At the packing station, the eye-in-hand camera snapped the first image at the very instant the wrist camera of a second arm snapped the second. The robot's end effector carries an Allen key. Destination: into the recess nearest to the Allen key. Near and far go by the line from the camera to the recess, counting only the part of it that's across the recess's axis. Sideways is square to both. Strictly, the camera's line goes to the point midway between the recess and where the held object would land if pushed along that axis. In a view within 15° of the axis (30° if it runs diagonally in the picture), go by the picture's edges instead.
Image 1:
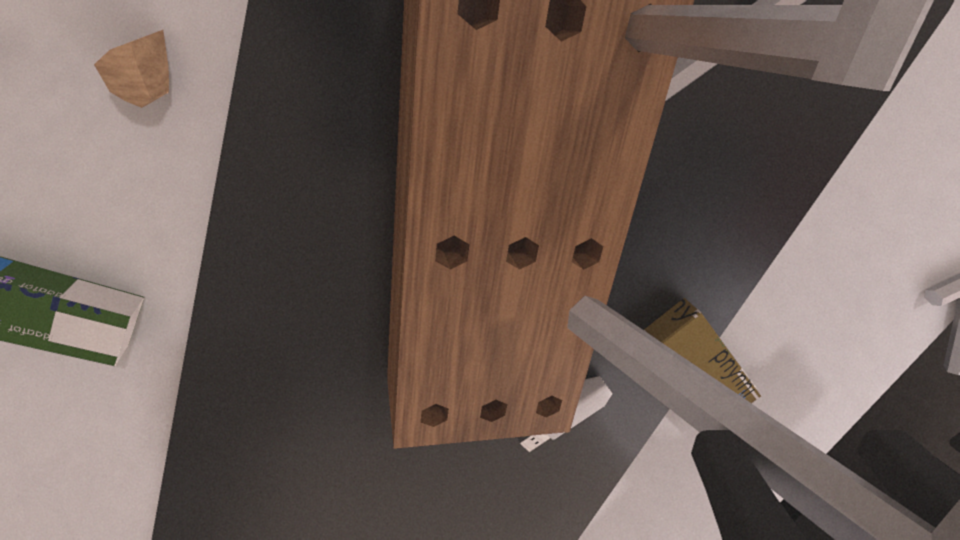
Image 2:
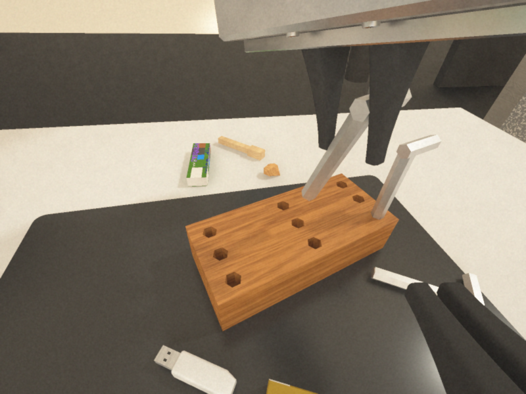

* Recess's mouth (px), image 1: (522, 253)
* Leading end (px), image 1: (580, 312)
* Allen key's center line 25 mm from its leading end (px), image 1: (672, 379)
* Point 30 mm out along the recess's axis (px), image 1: (563, 313)
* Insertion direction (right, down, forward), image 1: [-0.23, -0.47, 0.85]
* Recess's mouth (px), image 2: (297, 223)
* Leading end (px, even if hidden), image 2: (308, 195)
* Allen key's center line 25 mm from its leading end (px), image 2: (324, 170)
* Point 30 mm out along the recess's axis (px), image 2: (303, 191)
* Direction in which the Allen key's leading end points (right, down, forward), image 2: [-0.20, 0.51, 0.83]
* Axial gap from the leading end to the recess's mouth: 30 mm
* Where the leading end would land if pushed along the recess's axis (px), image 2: (301, 226)
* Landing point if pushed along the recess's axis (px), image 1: (536, 253)
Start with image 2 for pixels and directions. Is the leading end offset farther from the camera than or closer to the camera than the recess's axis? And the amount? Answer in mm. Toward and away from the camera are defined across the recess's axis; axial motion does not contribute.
3 mm closer
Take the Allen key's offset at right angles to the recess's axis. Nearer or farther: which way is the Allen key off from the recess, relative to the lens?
Nearer
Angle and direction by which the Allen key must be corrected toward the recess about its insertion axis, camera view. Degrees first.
7° clockwise
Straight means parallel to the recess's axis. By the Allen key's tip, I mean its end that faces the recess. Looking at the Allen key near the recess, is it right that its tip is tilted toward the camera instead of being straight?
No
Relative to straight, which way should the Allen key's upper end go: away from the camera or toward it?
Its upper end should go away from the camera.
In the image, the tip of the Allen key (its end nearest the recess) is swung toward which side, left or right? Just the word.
left
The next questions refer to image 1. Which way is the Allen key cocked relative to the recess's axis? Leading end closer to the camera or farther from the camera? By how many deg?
12 degrees closer
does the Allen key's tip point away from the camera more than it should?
no
